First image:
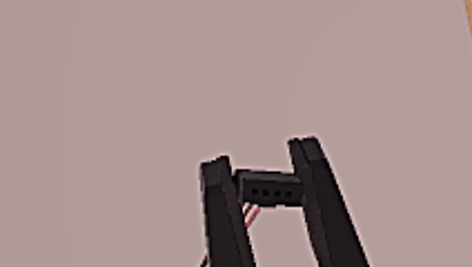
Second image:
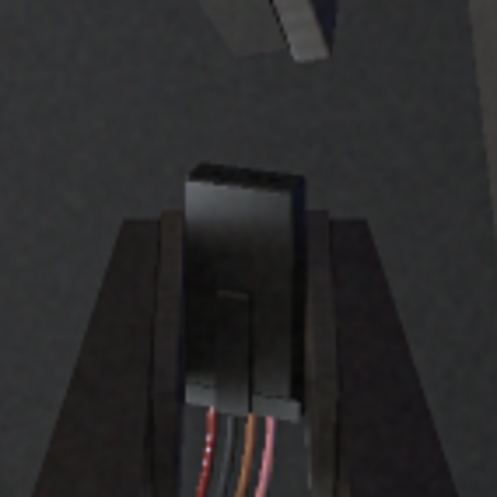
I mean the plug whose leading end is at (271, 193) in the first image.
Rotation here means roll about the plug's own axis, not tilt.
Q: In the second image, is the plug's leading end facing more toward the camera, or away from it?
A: toward
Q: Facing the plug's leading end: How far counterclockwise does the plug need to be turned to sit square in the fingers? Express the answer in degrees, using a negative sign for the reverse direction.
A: 18
